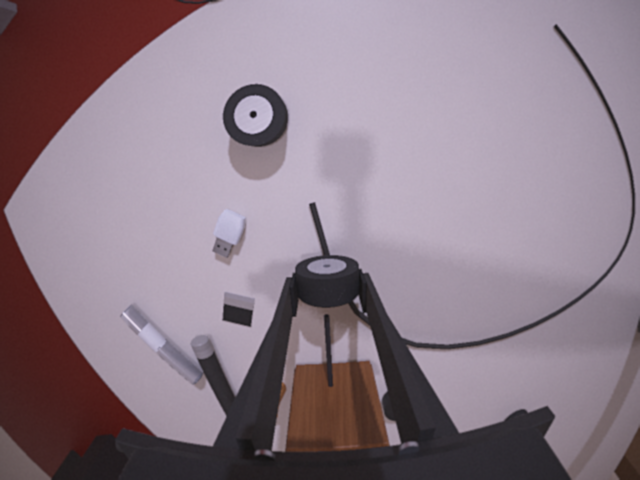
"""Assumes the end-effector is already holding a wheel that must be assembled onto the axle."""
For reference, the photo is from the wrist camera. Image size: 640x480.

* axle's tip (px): [326, 314]
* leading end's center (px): [328, 293]
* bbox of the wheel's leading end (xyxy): [297, 280, 359, 308]
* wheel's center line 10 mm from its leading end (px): [327, 278]
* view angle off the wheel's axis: 63°
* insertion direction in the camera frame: [0.06, 0.96, 0.27]
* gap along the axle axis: 13.6 mm
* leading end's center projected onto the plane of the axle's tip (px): [329, 312]
